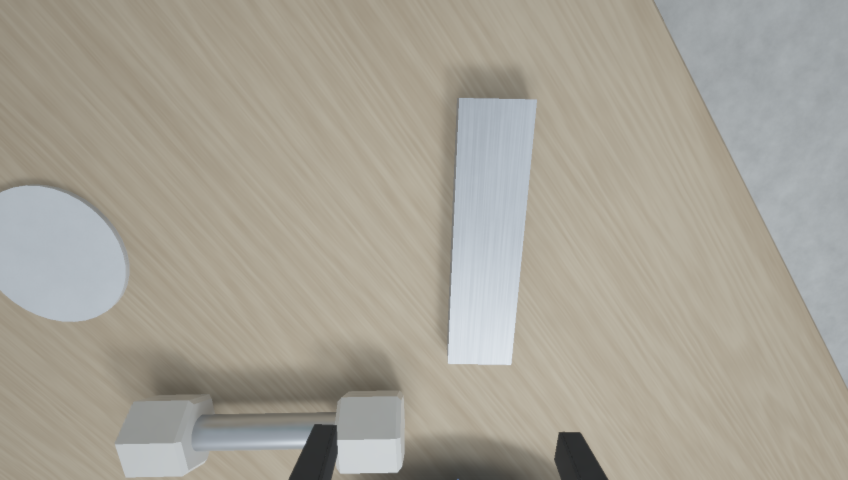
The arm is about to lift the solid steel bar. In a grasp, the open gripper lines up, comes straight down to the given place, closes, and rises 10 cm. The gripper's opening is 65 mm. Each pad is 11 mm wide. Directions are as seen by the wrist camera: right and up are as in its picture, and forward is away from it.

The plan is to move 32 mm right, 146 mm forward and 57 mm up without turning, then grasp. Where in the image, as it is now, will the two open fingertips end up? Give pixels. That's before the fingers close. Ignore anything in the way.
[434, 243] and [535, 246]

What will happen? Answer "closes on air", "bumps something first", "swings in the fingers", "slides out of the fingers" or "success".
success

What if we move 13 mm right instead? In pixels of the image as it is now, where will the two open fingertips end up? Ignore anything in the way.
[381, 439] and [599, 445]

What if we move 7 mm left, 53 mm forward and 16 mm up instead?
[346, 343] and [500, 348]

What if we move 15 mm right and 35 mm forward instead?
[395, 395] and [566, 401]

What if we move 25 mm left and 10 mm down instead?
[254, 471] and [473, 478]

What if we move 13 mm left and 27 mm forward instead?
[317, 403] and [497, 409]
